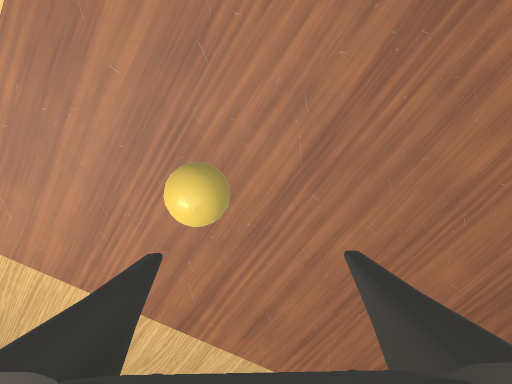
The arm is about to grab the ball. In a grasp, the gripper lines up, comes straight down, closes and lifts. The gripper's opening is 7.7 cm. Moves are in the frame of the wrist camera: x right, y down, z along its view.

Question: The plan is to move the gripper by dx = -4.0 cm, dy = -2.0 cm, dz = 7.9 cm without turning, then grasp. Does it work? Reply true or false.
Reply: true

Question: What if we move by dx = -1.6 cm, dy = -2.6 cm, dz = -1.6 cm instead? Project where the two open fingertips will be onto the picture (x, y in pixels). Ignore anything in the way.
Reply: (103, 196) and (314, 193)

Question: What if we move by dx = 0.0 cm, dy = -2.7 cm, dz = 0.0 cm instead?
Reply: (161, 192) and (343, 189)
